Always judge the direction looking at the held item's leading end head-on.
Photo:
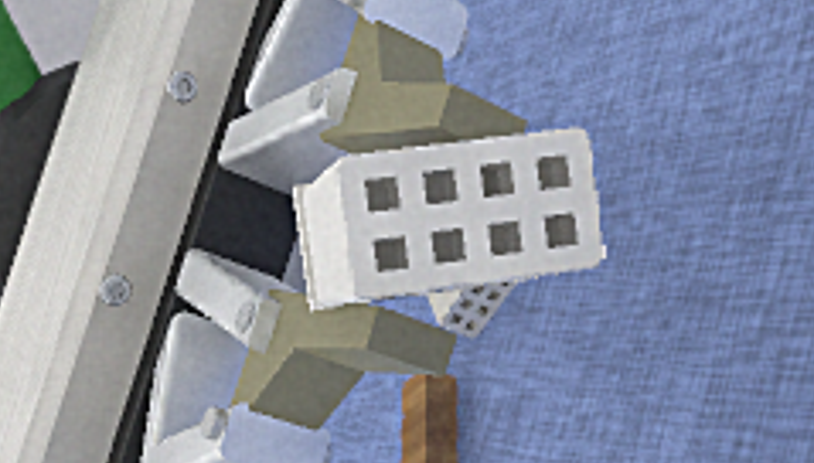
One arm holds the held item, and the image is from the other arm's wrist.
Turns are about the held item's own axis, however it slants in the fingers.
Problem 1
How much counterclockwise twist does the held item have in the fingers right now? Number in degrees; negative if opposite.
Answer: +27
